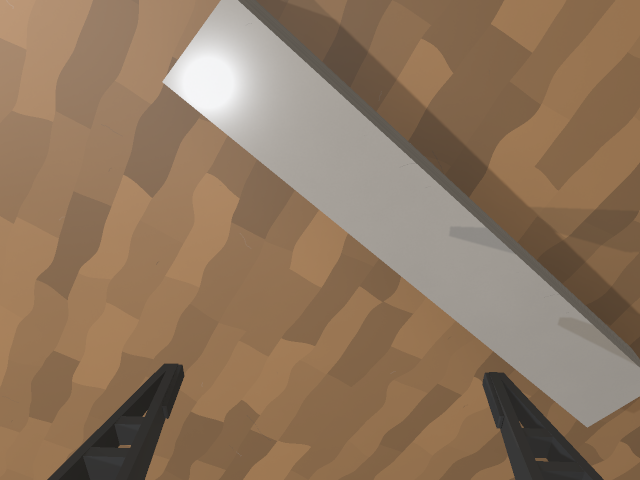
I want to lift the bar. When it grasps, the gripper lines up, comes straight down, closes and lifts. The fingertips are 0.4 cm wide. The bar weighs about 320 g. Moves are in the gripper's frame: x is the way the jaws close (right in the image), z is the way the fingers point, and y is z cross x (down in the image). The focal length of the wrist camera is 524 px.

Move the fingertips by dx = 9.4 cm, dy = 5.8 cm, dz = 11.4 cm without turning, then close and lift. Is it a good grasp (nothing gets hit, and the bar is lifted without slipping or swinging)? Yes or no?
No

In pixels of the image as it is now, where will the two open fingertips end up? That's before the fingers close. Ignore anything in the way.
[438, 305] and [598, 309]

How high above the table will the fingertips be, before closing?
1.8 cm

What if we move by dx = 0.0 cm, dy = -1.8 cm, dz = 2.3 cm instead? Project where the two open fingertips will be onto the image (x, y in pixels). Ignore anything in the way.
[196, 267] and [473, 273]

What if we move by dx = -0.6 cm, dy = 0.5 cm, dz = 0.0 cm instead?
[166, 383] and [459, 391]
